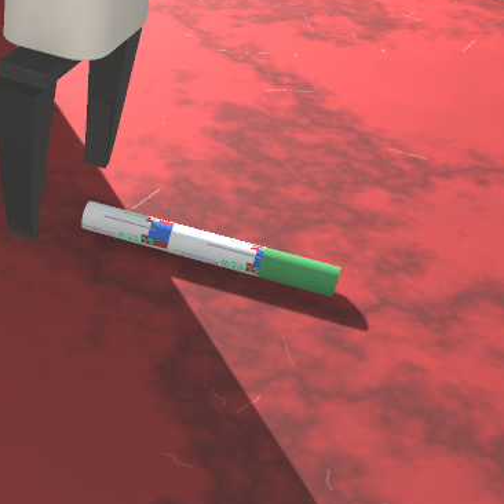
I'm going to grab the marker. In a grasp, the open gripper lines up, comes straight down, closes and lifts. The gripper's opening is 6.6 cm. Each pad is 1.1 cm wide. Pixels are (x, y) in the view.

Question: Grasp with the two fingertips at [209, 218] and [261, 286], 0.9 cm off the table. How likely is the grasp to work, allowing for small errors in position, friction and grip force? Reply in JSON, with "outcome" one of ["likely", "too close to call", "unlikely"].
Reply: {"outcome": "too close to call"}
